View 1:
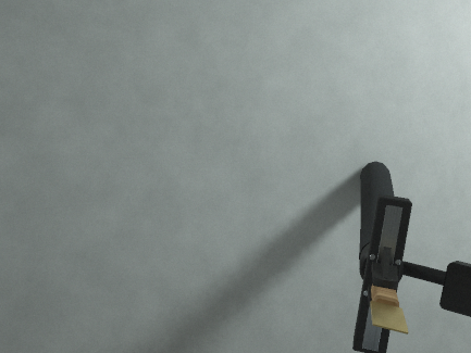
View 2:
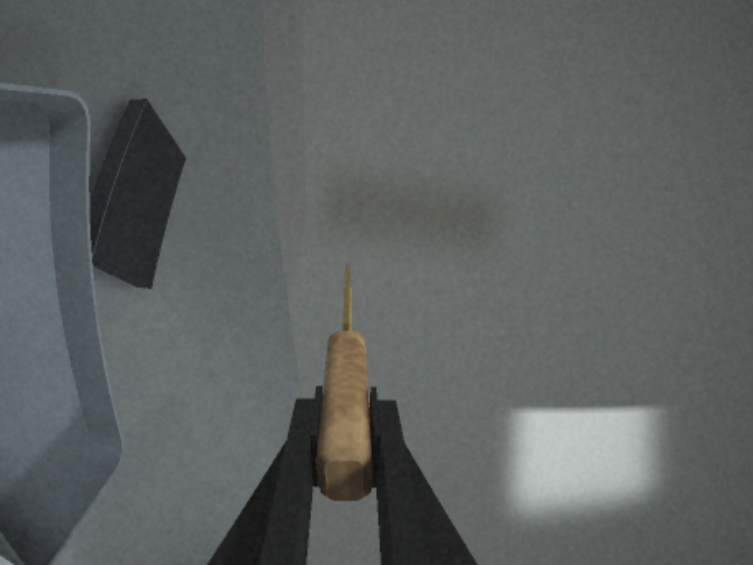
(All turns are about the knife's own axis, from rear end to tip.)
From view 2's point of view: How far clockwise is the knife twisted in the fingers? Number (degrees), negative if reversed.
-2.9
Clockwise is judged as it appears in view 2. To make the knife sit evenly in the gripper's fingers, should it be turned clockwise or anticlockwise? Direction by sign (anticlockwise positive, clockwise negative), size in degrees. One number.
-2.9
